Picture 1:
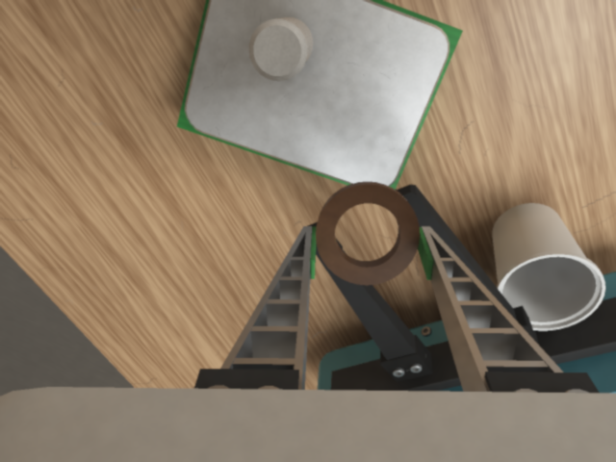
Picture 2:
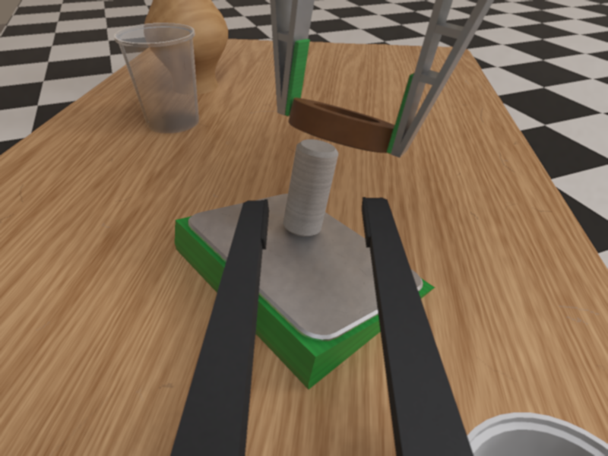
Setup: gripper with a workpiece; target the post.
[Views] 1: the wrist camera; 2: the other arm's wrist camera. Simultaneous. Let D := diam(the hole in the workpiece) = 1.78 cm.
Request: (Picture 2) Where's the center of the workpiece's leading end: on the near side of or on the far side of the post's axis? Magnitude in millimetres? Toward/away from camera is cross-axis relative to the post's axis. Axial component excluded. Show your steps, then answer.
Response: Leading end at [340, 136], post at [318, 145]
Gap along the axis ≈ 21.2 mm
Pushed straight on, it lands at [323, 207]
Its miss has a component of 57.9 px to the near side
Scale that way ≈ 1.09 px/mm
Offset = 57.9 / 1.09 = 53.1 mm
So: 53.1 mm to the near side
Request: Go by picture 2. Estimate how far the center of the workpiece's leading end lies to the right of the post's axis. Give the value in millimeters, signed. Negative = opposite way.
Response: 6.1
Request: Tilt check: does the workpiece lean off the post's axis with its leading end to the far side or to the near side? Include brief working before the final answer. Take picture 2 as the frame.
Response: If it were straight, the workpiece would be seen about 73° from end-on
It's seen about 83° from end-on
Its rear end leans 83 - 73 = 10° to the far side, so its leading end points to the near side
So: near side
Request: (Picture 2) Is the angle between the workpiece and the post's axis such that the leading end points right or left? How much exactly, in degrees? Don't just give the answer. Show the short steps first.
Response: Leading end at [340, 136]
10 mm back along its center line: [351, 97]
If it were straight, that would be at [348, 98]
The difference has a component of 2.6 px right
At about 3.97 px/mm, that's 2.6 / 3.97 = 0.7 mm
Its rear end leans asin(0.7 / 10) = 4° that way, so its leading end points left
So: 4° left
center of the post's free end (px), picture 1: [277, 51]
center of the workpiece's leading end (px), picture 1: [366, 230]
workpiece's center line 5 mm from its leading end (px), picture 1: [367, 234]
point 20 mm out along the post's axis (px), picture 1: [268, 57]
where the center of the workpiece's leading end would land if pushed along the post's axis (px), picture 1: [363, 204]
